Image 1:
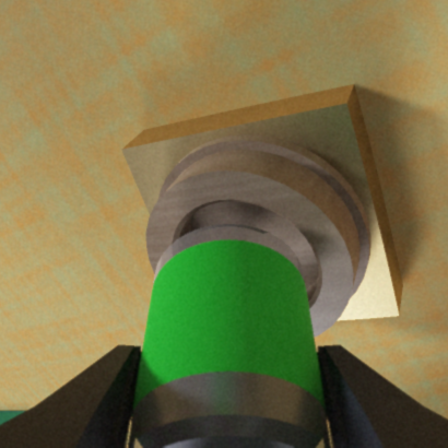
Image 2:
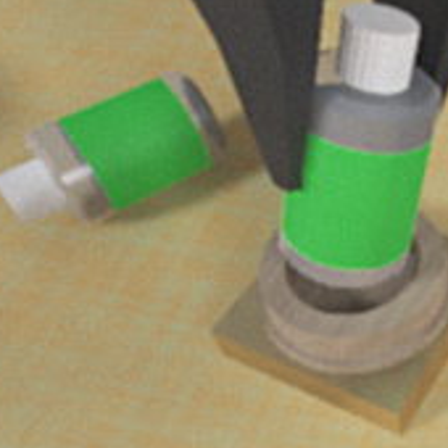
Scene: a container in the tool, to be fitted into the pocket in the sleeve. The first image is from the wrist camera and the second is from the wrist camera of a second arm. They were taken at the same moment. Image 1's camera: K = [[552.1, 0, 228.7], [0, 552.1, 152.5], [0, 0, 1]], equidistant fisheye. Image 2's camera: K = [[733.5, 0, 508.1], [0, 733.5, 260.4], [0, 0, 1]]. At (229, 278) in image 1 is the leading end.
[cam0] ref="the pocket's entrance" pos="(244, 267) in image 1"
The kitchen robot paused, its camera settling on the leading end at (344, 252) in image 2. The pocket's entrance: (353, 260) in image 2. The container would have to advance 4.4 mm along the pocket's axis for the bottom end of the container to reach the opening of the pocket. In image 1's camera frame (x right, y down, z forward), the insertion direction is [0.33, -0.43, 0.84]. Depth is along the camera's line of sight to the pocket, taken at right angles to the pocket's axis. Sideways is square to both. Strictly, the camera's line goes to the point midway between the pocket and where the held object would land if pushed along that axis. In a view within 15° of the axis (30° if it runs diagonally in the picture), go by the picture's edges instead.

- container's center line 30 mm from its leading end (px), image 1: (229, 396)
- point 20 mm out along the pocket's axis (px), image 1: (209, 332)
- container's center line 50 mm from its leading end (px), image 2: (375, 57)
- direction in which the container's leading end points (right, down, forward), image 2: [-0.26, 0.77, 0.58]
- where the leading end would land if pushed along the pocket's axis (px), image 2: (346, 263)
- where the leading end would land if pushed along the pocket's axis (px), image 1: (236, 265)
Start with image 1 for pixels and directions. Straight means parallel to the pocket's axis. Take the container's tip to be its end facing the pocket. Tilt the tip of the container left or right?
Right
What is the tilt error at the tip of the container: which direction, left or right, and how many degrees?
Left, 18°
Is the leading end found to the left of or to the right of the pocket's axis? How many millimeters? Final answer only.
left, 2 mm
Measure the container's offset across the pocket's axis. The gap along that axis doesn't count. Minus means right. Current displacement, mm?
2 mm
